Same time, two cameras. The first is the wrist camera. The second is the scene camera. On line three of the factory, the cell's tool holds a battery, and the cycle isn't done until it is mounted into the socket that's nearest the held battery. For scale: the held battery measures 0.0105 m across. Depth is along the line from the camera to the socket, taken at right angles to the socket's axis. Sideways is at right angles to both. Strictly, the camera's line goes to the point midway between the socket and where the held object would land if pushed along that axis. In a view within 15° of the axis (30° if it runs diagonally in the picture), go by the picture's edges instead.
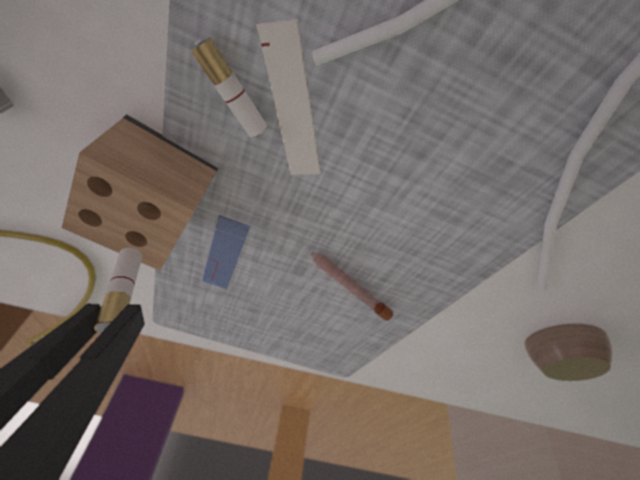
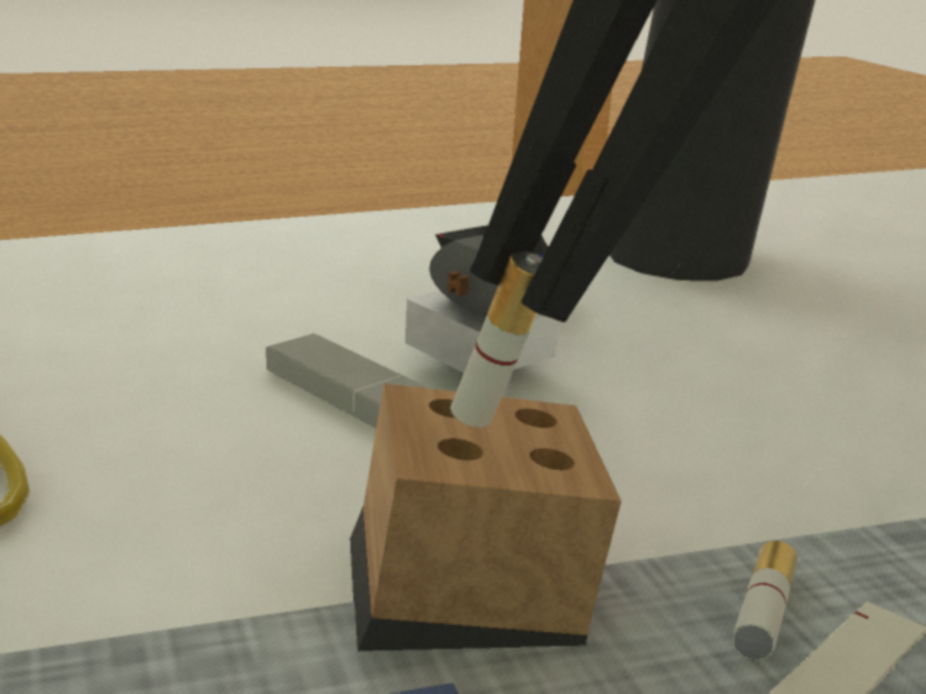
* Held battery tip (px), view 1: (131, 254)
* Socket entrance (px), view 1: (136, 239)
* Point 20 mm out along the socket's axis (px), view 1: (117, 266)
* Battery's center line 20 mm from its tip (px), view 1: (122, 284)
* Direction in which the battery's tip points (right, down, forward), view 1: [-0.19, -0.67, 0.72]
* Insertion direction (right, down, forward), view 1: [0.06, -0.65, 0.75]
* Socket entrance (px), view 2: (460, 449)
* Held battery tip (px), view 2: (471, 414)
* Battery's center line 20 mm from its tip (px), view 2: (497, 348)
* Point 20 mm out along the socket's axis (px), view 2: (475, 375)
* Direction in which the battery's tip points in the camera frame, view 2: [-0.31, 0.79, 0.53]
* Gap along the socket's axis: 10.7 mm
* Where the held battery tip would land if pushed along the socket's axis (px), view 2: (463, 453)
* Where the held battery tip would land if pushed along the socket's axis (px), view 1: (140, 240)
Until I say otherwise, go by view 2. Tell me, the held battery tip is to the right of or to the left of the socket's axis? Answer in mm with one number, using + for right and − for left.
+0.9
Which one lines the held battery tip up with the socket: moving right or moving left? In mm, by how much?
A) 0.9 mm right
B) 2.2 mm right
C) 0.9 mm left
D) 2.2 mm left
C
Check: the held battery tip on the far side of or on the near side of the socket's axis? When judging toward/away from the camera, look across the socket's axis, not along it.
Near side
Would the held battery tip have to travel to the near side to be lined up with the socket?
No
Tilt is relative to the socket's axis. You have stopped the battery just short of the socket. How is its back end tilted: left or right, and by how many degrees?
Right, 9°
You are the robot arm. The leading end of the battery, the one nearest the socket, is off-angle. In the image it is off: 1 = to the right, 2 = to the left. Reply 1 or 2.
2
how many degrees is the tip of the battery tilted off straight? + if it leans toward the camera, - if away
-11°
